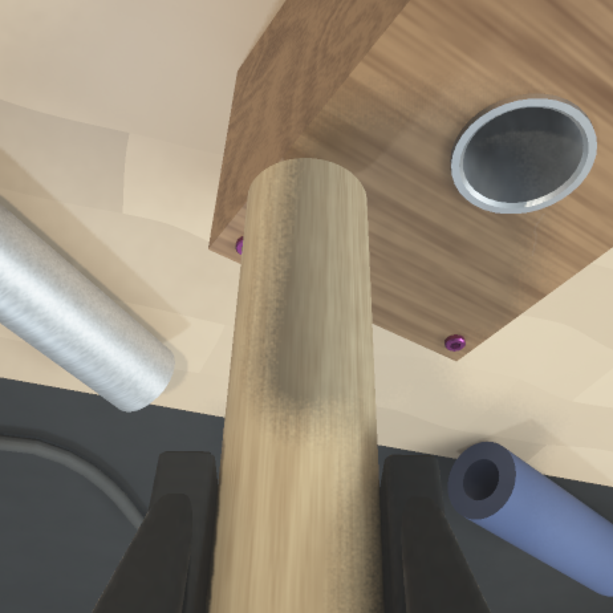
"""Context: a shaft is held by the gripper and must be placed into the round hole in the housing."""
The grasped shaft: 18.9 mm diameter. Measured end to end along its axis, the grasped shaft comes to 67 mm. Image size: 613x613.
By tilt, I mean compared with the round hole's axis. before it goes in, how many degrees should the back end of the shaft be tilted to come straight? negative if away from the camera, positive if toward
+4°
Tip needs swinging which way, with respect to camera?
Away from the camera.
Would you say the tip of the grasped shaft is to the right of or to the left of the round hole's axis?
Left
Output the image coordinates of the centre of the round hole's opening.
(523, 160)
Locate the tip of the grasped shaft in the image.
(307, 193)
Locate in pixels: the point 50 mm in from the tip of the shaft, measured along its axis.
(298, 498)
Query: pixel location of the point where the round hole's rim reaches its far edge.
(523, 204)
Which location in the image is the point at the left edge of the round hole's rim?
(463, 169)
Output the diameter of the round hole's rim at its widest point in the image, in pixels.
124 px
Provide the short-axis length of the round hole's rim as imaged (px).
91 px
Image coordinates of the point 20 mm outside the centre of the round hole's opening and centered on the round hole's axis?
(548, 244)
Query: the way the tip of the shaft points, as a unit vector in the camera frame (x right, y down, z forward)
[-0.02, -0.78, 0.63]
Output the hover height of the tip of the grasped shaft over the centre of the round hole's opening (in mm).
7.2 mm
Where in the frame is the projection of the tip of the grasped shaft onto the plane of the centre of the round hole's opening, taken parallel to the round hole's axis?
(308, 165)
